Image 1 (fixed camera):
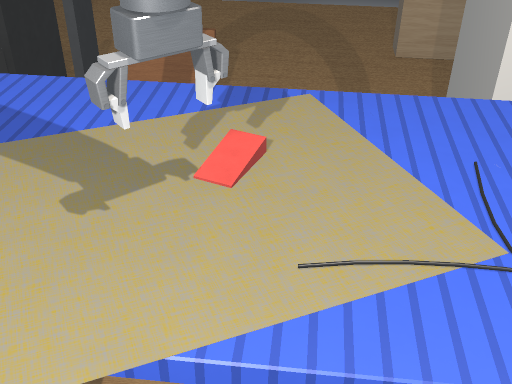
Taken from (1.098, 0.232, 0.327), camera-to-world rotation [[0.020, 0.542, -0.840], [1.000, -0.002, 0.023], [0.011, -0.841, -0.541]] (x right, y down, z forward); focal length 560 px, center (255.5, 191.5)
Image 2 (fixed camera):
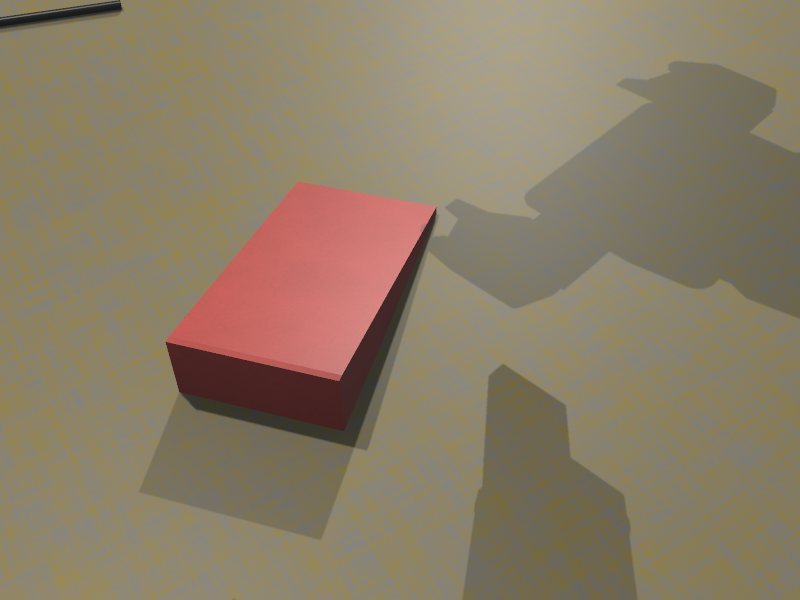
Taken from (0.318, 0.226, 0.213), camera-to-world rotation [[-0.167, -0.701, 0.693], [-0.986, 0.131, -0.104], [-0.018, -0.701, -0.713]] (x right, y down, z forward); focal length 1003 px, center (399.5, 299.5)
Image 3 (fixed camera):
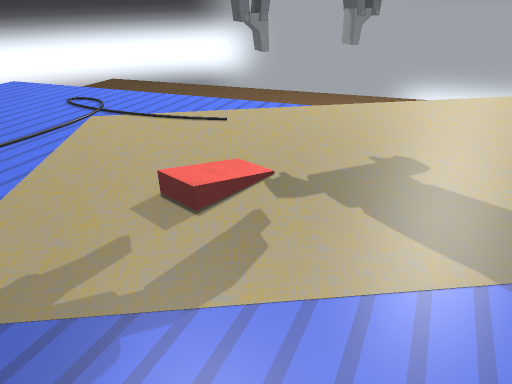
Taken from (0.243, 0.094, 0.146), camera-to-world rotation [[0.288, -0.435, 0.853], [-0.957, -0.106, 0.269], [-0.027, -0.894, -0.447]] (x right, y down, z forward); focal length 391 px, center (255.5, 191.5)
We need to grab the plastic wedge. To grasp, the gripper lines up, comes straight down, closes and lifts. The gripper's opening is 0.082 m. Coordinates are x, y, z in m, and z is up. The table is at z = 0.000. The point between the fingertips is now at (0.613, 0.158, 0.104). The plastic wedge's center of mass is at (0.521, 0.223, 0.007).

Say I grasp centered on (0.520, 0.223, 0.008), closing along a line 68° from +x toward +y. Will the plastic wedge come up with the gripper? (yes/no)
yes
